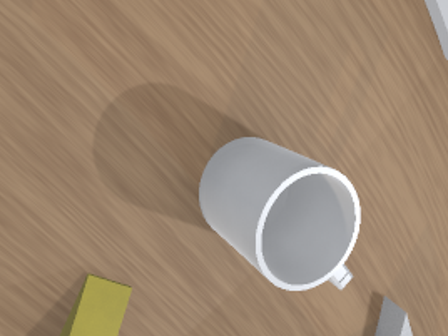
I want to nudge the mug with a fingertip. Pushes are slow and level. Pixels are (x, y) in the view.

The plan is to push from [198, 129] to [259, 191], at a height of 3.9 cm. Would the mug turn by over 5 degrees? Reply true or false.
false
